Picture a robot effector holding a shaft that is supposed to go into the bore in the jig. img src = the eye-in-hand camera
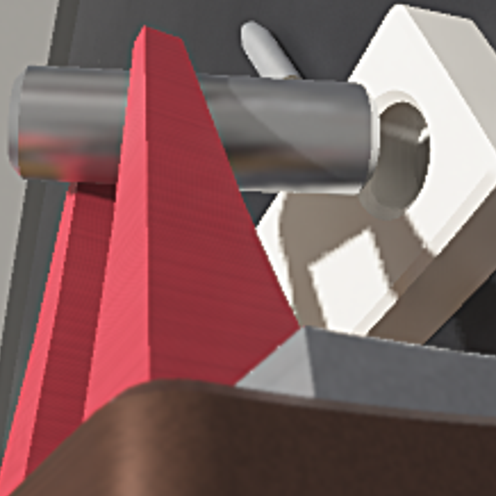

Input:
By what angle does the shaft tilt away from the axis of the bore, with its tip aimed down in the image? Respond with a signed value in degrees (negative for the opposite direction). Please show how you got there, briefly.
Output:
Tip at (366, 138)
50 mm back along its center line: (83, 125)
If it were straight, that would be at (95, 109)
The difference has a component of 17.4 px down in the image
At about 6.16 px/mm, that's 17.4 / 6.16 = 2.8 mm
Its rear end leans asin(2.8 / 50) = 3° that way, so its tip points up in the image
Final answer: -3
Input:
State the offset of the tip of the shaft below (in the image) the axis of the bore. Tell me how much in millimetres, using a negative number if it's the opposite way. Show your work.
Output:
Tip at (366, 138), bore at (388, 155)
Gap along the axis ≈ 8.8 mm
Pushed straight in, it lands at (404, 142)
Its miss has a component of 13.7 px up in the image
Scale that way ≈ 5.4 px/mm
Offset = 13.7 / 5.4 = 2.5 mm
Final answer: -2.5
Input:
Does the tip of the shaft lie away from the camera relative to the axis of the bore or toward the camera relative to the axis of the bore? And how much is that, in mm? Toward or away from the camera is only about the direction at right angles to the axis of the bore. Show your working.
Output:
Tip at (366, 138), bore at (388, 155)
Gap along the axis ≈ 8.8 mm
Pushed straight in, it lands at (404, 142)
Its miss has a component of 14.6 px toward the camera
Scale that way ≈ 3.24 px/mm
Offset = 14.6 / 3.24 = 4.5 mm
Final answer: 4.5 mm toward
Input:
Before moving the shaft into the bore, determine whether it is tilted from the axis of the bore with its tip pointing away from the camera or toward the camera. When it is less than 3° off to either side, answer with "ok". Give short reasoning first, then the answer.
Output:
If it were straight, the shaft would be seen about 54° from end-on
It's seen about 73° from end-on
Its rear end leans 73 - 54 = 19° away from the camera, so its tip points toward the camera
Final answer: Toward
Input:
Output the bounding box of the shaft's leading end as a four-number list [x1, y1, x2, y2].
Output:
[354, 94, 380, 183]
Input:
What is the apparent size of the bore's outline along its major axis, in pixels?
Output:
109
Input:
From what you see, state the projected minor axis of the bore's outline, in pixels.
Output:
65
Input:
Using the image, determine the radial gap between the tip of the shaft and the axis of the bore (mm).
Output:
5.2
